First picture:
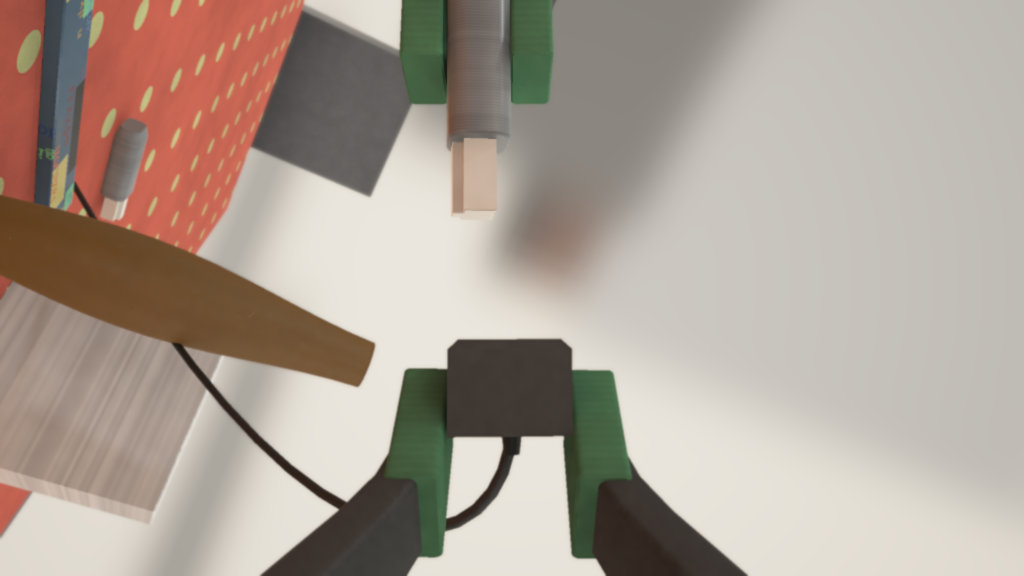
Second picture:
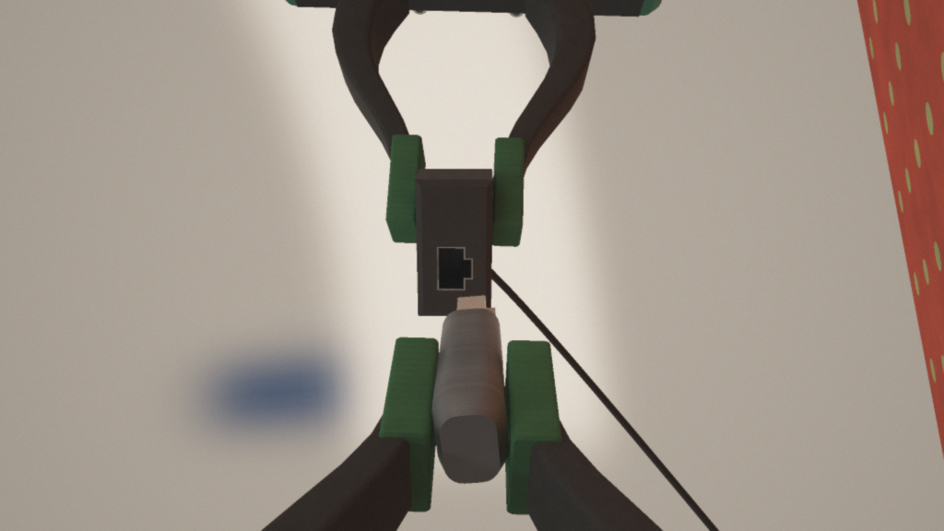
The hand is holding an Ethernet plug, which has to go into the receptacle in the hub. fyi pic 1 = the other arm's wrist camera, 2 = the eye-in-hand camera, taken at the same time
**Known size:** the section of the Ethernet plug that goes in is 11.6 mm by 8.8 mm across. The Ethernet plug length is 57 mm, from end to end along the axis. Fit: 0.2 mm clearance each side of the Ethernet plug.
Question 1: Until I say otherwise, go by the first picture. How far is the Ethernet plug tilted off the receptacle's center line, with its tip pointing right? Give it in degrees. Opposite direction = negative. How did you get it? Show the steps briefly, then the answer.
Tip at (478, 215)
30 mm back along its center line: (477, 75)
If it were straight, that would be at (477, 75)
The difference has a component of 0.0 px left
At about 4.74 px/mm, that's 0.0 / 4.74 = 0.0 mm
Its tail end leans asin(0.0 / 30) = 0° that way
Answer: 0

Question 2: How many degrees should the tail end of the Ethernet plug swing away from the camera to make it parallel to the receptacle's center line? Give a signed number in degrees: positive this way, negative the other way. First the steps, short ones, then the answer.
Tip at (478, 215)
30 mm back along its center line: (477, 75)
If it were straight, that would be at (477, 75)
The difference has a component of 0.0 px towards the camera
At about 1.69 px/mm, that's 0.0 / 1.69 = 0.0 mm
Its tail end leans asin(0.0 / 30) = 0° that way
Answer: 0

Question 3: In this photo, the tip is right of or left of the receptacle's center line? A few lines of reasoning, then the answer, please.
Tip at (478, 215), receptacle at (511, 340)
Gap along the axis ≈ 26.0 mm
Pushed straight in, it lands at (478, 341)
Its miss has a component of 32.5 px left
Scale that way ≈ 4.95 px/mm
Offset = 32.5 / 4.95 = 6.6 mm
Answer: Left

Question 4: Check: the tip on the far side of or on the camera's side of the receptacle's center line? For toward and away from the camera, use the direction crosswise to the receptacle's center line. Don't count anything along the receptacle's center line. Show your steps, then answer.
The first picture: tip at (478, 215), receptacle at (511, 340)
The second picture: tip at (473, 318), receptacle at (451, 268)
Let g be the gap along the axis, d the offset away from the first picture's camera, and s the offset to the right in the first picture
s ≈ -6.6 mm
In the first picture it looks 25.9 mm out along the axis: 1.0 g - 0.02 d = 25.9
In the second picture it looks 11.3 mm out along the axis: 0.33 g + 0.94 d + 0.11 s = 11.3
Solving: g = 26.0 mm, d = 3.7 mm
Answer: Far side

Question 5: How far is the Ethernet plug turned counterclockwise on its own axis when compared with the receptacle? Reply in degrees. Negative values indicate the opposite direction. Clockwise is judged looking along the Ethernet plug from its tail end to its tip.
+6

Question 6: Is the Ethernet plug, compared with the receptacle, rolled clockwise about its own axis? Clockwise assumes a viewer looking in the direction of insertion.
No
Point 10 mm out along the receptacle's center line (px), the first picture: (510, 291)
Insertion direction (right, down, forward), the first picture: [0.01, 1.00, -0.09]
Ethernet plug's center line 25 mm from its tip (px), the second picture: (472, 364)
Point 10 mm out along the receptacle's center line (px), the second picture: (449, 281)
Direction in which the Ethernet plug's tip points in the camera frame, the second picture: [0.01, -0.31, 0.95]
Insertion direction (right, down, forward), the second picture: [0.01, -0.31, 0.95]
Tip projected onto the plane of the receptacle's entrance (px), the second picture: (474, 281)

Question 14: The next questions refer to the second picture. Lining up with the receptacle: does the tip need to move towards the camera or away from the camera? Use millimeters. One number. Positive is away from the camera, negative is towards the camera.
-3.3
